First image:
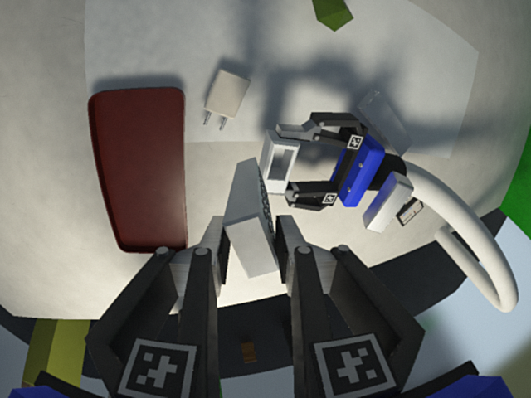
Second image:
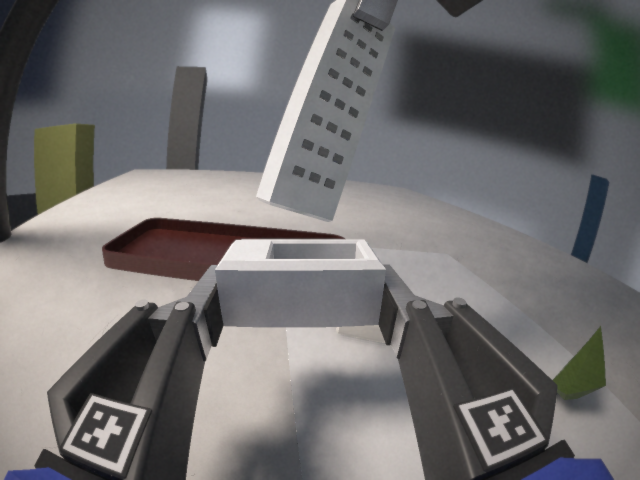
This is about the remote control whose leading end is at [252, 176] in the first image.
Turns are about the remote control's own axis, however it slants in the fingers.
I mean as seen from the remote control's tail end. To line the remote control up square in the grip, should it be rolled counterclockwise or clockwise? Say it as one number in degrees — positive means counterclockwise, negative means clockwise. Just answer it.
-18.5
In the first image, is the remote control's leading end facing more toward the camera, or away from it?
away
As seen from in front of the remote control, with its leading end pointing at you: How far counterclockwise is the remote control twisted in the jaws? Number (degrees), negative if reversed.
-18.5
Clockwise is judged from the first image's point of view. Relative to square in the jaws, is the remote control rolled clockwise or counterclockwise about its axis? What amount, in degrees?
18.5° counterclockwise
